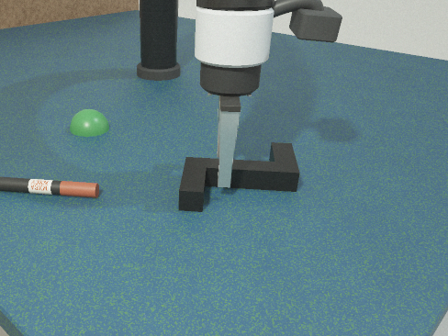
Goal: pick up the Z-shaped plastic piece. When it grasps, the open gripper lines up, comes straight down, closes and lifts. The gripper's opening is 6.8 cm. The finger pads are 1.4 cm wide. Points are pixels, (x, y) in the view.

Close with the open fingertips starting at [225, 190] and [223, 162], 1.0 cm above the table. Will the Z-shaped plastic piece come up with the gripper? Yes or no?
Yes
